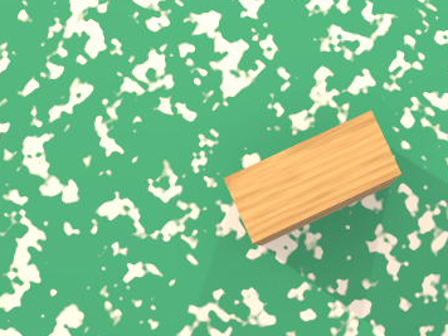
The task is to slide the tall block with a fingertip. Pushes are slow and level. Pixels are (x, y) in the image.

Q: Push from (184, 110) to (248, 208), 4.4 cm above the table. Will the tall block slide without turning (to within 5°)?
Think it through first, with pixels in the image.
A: In the image, it goes mostly down.
The center of mass is at (312, 182).
The push's line passes left of the center of mass.
Pushing down, left of the center of mass, turns it counterclockwise.
Answer: No
